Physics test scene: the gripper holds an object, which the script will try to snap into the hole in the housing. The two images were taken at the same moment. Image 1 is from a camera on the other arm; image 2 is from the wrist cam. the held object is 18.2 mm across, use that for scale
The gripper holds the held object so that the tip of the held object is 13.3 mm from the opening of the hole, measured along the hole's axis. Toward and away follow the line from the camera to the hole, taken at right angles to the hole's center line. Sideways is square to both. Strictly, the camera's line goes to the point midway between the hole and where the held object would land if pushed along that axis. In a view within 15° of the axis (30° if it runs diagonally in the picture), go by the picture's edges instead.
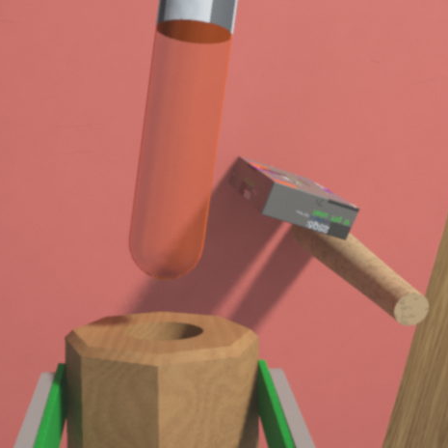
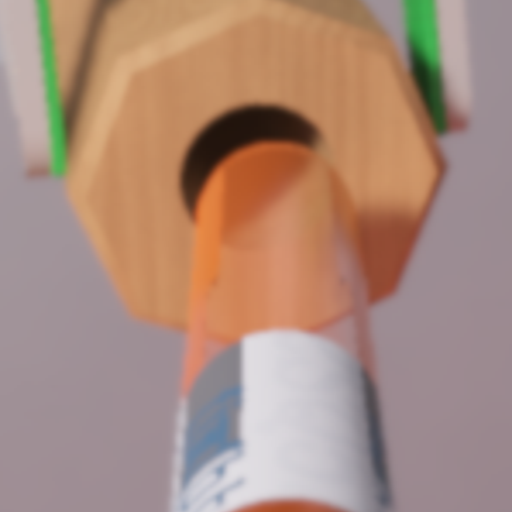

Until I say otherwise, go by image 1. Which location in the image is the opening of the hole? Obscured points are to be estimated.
(163, 330)

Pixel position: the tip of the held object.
(161, 278)

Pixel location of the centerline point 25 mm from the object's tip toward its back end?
(174, 175)

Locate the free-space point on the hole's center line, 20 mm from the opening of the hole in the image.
(162, 249)

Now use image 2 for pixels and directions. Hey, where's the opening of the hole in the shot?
(257, 177)

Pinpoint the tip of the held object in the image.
(276, 196)

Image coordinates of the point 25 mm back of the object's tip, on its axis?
(278, 278)

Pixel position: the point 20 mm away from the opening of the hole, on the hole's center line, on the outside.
(282, 235)

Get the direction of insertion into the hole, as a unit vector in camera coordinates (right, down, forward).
[-0.17, -0.31, 0.93]

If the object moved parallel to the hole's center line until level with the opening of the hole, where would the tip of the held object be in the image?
(260, 159)

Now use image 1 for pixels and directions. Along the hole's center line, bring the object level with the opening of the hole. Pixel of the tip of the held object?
(161, 332)

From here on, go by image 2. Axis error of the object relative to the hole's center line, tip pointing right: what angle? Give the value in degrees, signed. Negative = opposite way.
7.6

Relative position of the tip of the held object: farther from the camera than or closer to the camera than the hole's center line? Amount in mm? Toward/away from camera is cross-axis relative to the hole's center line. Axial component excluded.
2.1 mm closer

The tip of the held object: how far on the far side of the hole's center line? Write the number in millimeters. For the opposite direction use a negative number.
-2.1

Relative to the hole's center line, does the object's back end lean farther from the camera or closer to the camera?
Closer

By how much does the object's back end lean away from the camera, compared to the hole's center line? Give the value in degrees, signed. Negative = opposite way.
-3.1
